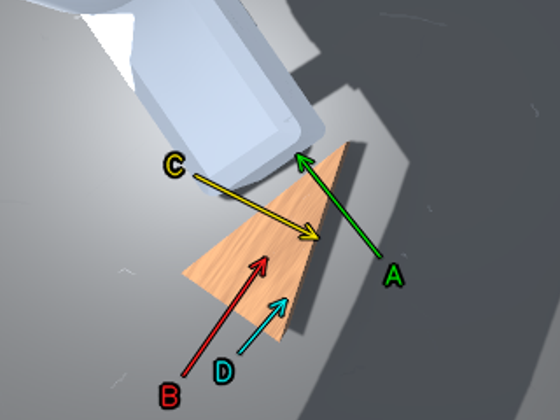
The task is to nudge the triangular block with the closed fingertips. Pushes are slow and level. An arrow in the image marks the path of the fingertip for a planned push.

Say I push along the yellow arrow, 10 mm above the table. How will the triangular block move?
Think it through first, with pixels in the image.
The push goes from [195, 175] to [316, 237].
In the image, it goes mostly right.
The center of mass is at [273, 248].
The push's line passes above the center of mass.
Pushing right, above the center of mass, turns it clockwise.
Answer: It slides, and turns clockwise by about 30° (seen from above).
